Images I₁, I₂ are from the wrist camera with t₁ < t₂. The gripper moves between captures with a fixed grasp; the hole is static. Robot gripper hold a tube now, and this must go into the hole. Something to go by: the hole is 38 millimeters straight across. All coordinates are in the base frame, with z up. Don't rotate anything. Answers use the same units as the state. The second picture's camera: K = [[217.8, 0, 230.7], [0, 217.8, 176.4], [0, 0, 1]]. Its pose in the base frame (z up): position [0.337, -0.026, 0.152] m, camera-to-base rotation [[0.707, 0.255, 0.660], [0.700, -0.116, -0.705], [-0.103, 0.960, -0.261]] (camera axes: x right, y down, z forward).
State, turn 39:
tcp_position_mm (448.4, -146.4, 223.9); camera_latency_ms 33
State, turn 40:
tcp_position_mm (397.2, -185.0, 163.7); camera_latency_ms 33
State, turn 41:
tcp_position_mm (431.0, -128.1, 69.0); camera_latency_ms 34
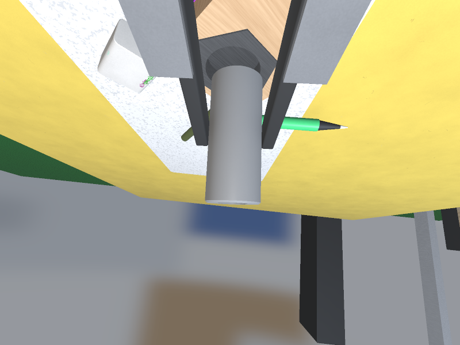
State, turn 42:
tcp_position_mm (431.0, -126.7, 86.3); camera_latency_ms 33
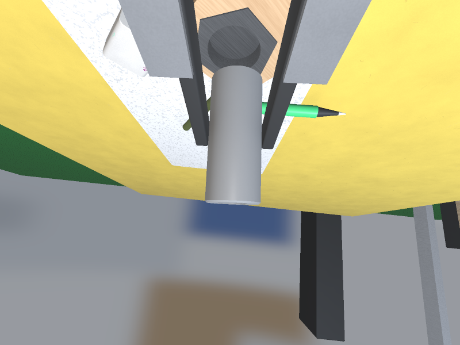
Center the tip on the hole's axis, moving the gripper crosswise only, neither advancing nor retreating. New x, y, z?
(424.7, -125.0, 86.2)
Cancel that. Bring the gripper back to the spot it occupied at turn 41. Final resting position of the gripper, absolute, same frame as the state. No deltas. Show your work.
Now at (431.0, -126.7, 86.3)
Move by (0.0, -1.4, -17.3)
x: 431.0 + 0.0 = 431.0
y: -126.7 - 1.4 = -128.1
z: 86.3 - 17.3 = 69.0
So: (431.0, -128.1, 69.0)
